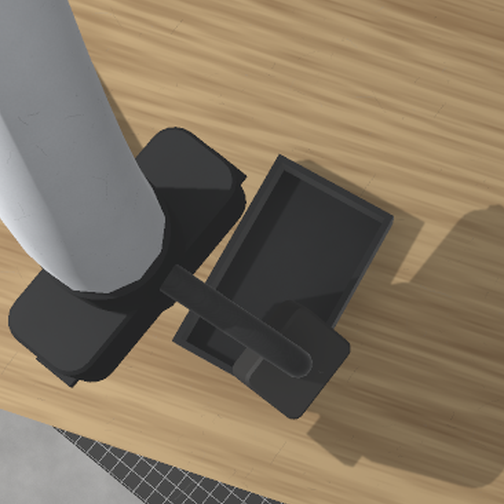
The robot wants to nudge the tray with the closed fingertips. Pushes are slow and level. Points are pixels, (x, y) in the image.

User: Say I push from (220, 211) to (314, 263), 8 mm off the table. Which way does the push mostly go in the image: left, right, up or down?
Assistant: right

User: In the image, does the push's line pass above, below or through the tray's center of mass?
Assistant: Above it

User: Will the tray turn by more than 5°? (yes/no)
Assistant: yes
